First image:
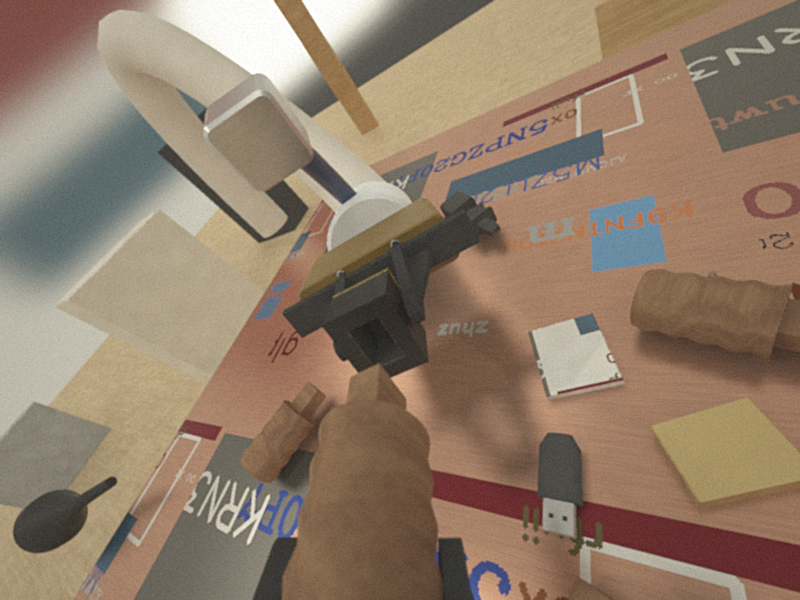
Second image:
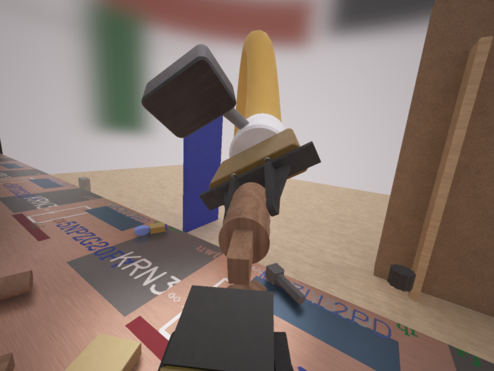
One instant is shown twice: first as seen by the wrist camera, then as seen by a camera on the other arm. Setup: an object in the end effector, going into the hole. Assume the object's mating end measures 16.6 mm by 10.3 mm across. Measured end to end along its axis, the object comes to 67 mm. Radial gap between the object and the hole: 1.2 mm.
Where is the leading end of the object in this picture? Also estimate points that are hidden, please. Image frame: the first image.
[379, 386]
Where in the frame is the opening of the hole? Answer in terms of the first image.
[376, 344]
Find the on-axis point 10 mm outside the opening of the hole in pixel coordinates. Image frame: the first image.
[374, 361]
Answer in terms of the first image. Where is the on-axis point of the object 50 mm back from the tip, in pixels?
[366, 579]
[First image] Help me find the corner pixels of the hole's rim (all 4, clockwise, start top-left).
[348, 332], [378, 317], [403, 355], [375, 368]
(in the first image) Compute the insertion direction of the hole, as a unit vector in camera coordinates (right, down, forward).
[0.01, -0.46, 0.89]
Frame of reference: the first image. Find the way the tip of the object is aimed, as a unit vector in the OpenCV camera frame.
[-0.01, -0.50, 0.86]
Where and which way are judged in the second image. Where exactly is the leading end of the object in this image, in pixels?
[238, 272]
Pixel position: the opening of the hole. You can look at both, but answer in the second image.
[234, 318]
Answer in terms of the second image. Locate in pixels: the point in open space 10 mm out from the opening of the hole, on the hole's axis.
[238, 293]
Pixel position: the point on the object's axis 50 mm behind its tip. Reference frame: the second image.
[249, 212]
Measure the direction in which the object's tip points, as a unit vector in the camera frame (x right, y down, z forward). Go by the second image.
[-0.11, 0.42, -0.90]
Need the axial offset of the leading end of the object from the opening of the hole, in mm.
21.6 mm
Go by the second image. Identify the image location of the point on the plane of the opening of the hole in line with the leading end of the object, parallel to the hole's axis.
[230, 321]
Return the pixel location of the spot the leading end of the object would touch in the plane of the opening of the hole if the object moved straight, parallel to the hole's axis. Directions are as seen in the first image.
[382, 346]
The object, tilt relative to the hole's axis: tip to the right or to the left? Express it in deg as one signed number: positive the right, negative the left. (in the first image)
-1.2
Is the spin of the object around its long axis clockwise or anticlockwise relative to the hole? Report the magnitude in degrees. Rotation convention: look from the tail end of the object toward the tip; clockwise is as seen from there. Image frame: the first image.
anticlockwise, 0.5 degrees
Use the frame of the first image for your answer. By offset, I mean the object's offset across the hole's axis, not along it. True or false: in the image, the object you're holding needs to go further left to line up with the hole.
True
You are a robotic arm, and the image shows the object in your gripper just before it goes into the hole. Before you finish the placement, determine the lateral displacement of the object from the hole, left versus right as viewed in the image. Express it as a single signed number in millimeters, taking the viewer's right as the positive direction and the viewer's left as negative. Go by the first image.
+2.4 mm
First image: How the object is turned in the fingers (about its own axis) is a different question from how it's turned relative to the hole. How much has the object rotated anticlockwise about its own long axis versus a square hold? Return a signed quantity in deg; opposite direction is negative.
28.8
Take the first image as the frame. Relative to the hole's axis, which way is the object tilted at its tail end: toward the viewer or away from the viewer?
away
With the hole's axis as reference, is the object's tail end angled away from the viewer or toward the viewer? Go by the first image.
away
